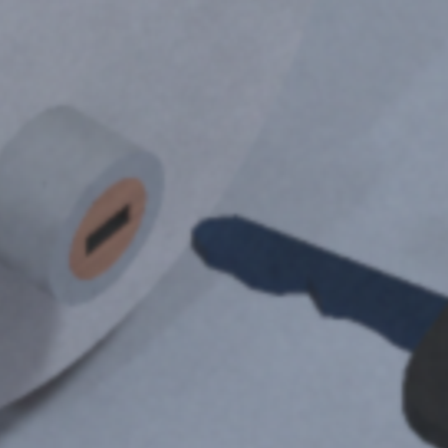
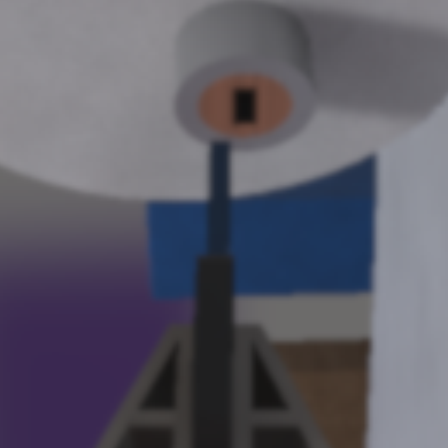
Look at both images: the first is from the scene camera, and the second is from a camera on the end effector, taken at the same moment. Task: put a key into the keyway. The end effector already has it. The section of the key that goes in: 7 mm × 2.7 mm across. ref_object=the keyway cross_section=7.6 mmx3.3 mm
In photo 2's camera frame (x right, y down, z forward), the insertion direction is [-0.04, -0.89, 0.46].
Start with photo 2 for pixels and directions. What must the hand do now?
Swing the key's back end 10 deg away from the camera, pivoting on its leading end. Shift the key 3.4 mm right and 3.2 mm away from the camera. Then slide it straight in.
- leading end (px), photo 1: (196, 233)
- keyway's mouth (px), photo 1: (108, 229)
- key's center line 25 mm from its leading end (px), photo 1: (407, 317)
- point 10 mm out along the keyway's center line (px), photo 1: (177, 271)
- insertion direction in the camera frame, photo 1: [-0.70, -0.47, 0.54]
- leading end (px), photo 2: (221, 146)
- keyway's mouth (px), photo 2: (245, 106)
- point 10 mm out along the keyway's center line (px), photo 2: (248, 161)
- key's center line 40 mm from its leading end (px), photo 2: (216, 397)
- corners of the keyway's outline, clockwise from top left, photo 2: (233, 87), (257, 86), (256, 124), (233, 124)
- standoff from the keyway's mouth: 9.9 mm
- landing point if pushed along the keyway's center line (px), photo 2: (219, 91)
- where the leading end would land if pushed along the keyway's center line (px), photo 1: (126, 191)
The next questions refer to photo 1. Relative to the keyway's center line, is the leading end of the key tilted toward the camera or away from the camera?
toward
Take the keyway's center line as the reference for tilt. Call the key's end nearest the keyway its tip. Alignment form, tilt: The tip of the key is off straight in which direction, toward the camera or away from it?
The tip is off straight by 4° toward the camera.
